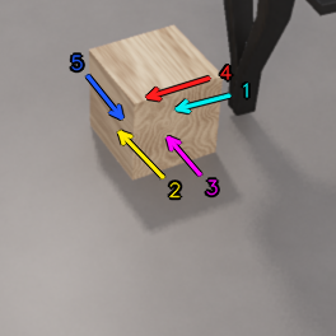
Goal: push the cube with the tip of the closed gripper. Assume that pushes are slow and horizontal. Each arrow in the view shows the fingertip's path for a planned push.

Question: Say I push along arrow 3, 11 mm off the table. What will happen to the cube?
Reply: It slides along with almost no turn.
